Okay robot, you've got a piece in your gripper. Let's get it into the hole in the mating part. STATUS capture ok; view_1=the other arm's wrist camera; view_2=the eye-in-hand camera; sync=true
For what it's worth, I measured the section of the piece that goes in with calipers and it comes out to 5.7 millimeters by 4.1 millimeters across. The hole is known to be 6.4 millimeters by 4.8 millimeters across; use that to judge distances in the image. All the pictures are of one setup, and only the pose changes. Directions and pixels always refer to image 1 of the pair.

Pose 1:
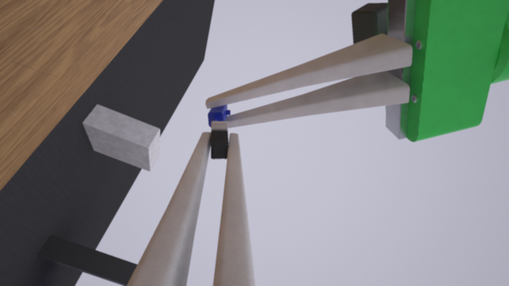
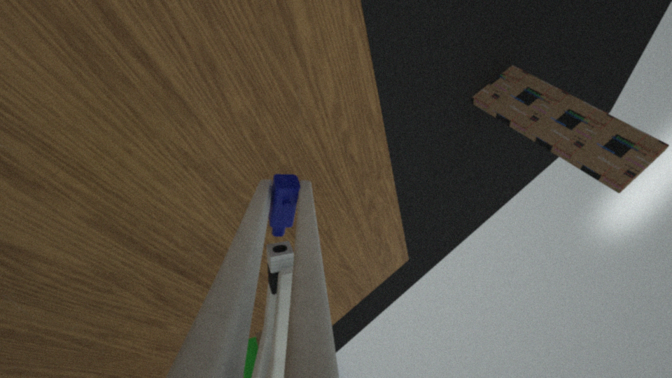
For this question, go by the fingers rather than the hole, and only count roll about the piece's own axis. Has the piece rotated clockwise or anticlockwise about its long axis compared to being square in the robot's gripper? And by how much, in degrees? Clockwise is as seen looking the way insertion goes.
Anticlockwise, 12 degrees
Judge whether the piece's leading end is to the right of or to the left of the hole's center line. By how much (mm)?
Left, 3.5 mm
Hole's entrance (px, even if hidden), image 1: (219, 129)
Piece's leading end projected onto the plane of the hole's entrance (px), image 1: (213, 129)
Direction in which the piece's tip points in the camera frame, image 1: [-0.04, 0.42, -0.91]

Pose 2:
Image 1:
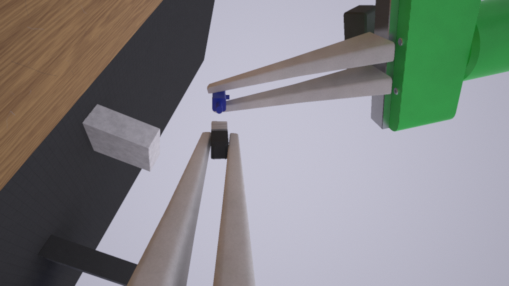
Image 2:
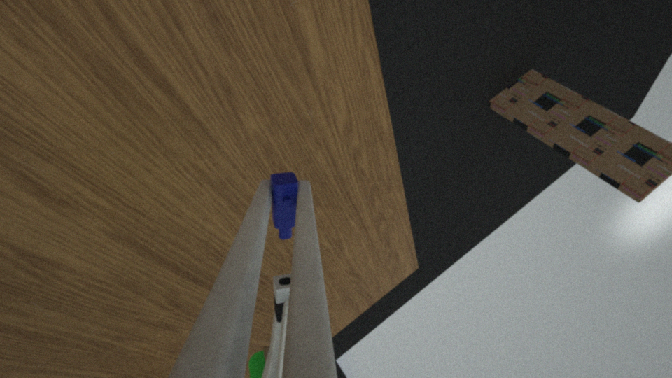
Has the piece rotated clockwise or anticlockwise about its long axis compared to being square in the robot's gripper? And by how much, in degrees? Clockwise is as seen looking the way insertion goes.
Anticlockwise, 14 degrees
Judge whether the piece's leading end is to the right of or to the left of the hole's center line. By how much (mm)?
Right, 0.1 mm
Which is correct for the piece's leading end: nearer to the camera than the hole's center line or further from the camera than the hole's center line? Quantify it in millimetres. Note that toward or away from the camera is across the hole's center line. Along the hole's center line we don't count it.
Further, 0.4 mm
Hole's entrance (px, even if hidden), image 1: (219, 129)
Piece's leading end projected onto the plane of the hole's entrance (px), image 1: (219, 129)
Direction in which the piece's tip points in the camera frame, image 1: [0.11, 0.52, -0.84]

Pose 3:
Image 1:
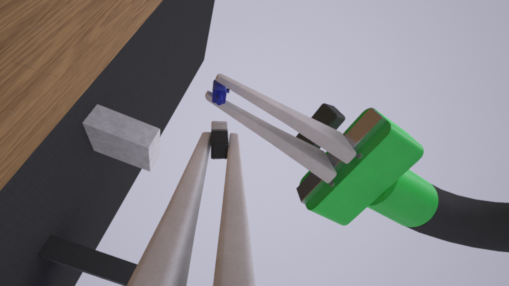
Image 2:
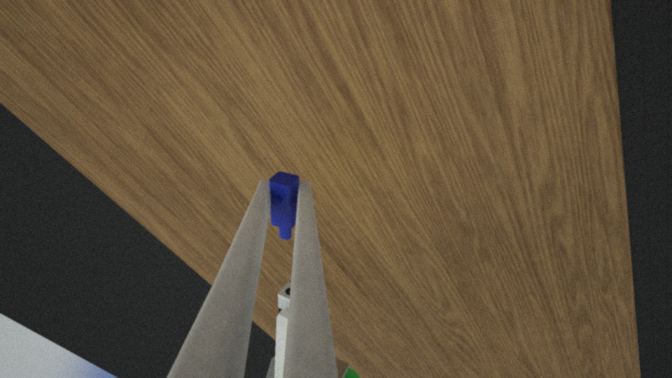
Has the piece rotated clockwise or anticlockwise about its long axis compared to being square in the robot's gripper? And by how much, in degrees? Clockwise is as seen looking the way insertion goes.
Clockwise, 24 degrees
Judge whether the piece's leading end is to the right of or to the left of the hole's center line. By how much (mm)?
Right, 0.2 mm
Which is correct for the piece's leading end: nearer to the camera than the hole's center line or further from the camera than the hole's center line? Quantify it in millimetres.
Nearer, 3.1 mm
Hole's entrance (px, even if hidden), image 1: (219, 129)
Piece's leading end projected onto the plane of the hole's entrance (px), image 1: (219, 124)
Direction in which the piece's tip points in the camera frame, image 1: [0.11, 0.52, -0.84]

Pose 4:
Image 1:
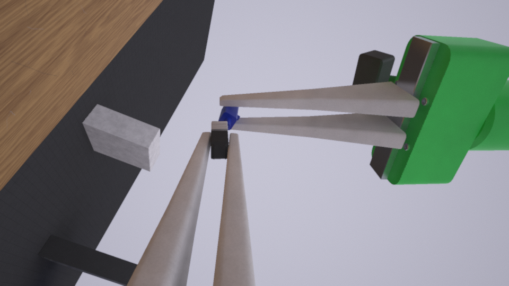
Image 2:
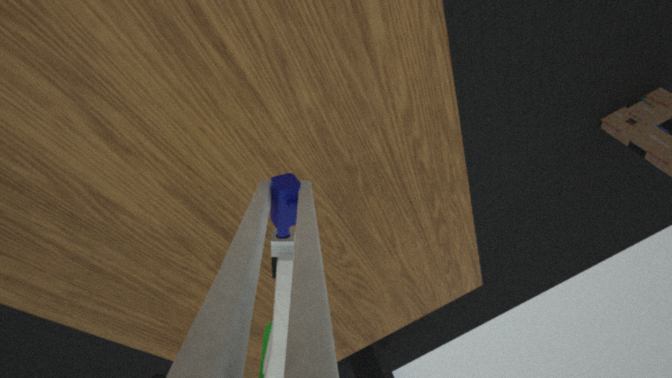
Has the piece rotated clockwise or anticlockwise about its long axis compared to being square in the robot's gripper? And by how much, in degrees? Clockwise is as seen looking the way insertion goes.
Anticlockwise, 29 degrees
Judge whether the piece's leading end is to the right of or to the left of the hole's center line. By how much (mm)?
Right, 3.9 mm
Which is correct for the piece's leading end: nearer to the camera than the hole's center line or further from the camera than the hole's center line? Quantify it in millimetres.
Further, 0.6 mm
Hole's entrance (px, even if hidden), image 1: (219, 129)
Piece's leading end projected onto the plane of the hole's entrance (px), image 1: (226, 130)
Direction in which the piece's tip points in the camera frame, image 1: [0.00, 0.47, -0.88]

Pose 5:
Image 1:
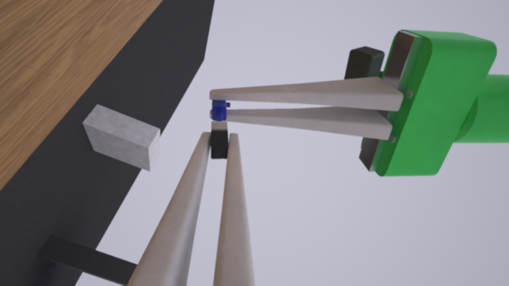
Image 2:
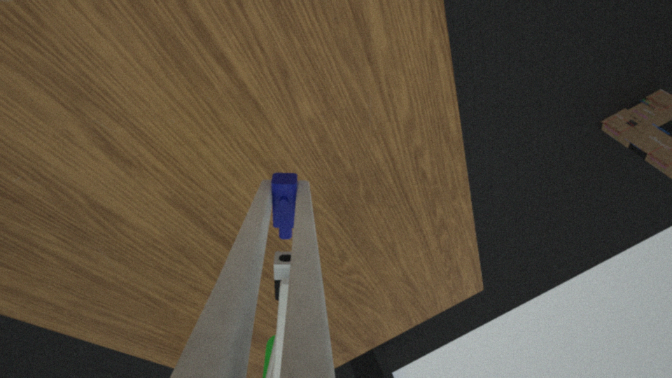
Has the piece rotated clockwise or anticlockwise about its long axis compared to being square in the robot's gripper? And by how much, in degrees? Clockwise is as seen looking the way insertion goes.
0 degrees
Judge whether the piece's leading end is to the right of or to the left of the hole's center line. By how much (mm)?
0.0 mm
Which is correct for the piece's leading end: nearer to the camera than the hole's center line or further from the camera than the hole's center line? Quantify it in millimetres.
0.0 mm
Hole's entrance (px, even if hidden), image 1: (219, 129)
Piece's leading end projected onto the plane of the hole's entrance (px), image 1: (219, 129)
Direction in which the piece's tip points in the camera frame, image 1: [0.11, 0.52, -0.84]
